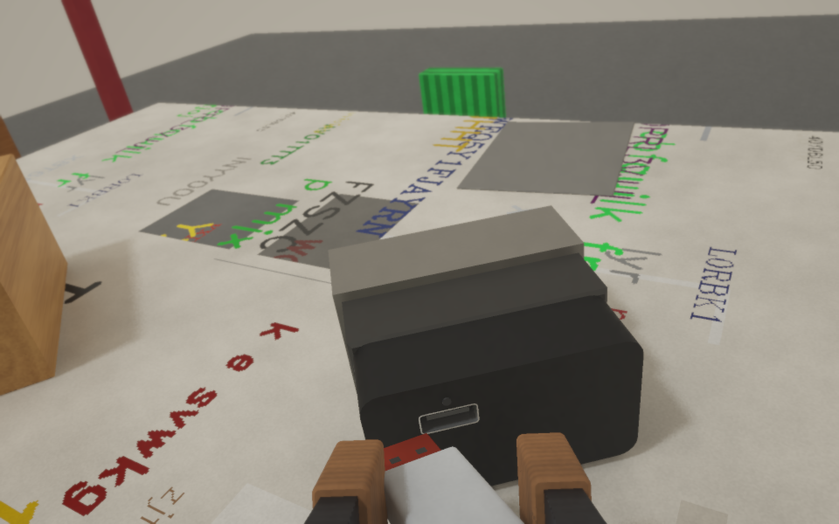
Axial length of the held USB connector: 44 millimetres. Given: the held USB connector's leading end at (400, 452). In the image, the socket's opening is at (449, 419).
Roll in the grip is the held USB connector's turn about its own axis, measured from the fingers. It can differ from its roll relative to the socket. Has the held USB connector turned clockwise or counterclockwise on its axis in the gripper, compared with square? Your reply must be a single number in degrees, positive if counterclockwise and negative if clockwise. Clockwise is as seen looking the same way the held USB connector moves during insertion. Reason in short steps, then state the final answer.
Across its tip, its midline runs from (371, 462) to (428, 442)
Square in the fingers, that would run from (371, 459) to (429, 445)
So it's rolled about 7° counterclockwise
Answer: 7
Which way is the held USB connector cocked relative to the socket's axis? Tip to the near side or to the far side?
far side
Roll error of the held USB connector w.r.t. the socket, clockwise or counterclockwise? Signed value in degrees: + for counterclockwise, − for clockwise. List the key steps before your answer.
Across its tip, its midline runs from (371, 462) to (428, 442)
Matched to the socket, that would run from (372, 463) to (428, 441)
So it's rolled about 2° clockwise
Answer: -2
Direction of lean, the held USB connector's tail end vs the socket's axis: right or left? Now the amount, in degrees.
right, 14 deg
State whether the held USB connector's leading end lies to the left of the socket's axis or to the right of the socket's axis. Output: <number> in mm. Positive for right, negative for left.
-11.4
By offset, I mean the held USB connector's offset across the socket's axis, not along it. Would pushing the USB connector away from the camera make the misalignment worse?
No
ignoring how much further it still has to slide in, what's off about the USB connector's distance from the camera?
it's too close
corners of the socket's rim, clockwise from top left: (419, 416), (476, 403), (478, 421), (422, 433)
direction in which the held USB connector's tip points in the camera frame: [-0.36, -0.16, 0.92]
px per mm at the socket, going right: 4.5
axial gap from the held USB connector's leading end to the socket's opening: 11.6 mm
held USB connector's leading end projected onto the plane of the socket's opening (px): (392, 411)
